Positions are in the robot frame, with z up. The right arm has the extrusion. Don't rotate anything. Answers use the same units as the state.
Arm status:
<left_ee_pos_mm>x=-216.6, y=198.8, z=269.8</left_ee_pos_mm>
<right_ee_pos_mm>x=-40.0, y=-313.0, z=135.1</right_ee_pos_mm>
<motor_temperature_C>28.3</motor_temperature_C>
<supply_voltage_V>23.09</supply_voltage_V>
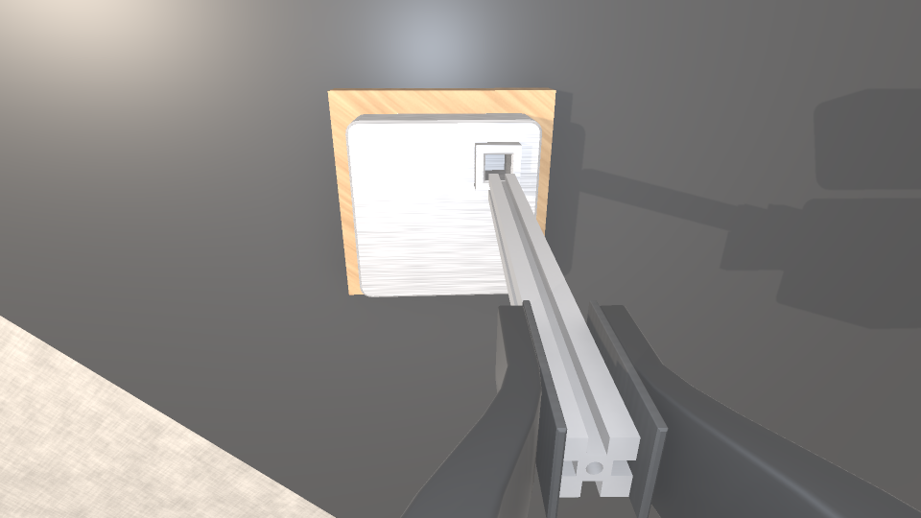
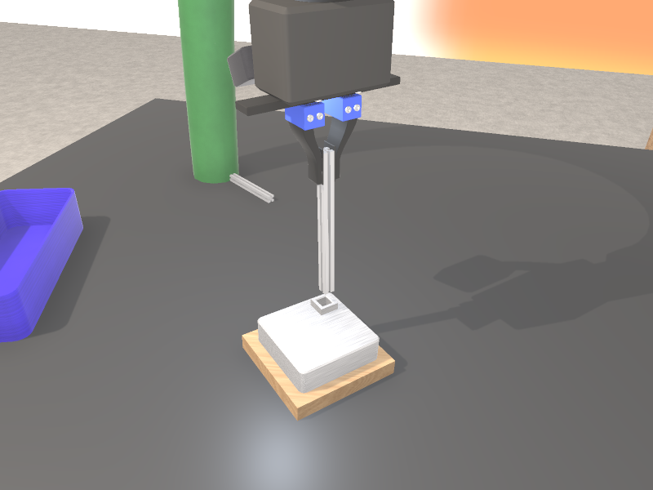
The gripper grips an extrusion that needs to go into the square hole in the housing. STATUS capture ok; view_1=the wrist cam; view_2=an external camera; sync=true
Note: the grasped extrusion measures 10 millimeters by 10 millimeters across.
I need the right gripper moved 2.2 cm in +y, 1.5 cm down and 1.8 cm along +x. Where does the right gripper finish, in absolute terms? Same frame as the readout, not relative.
x=-22.0, y=-291.0, z=120.1
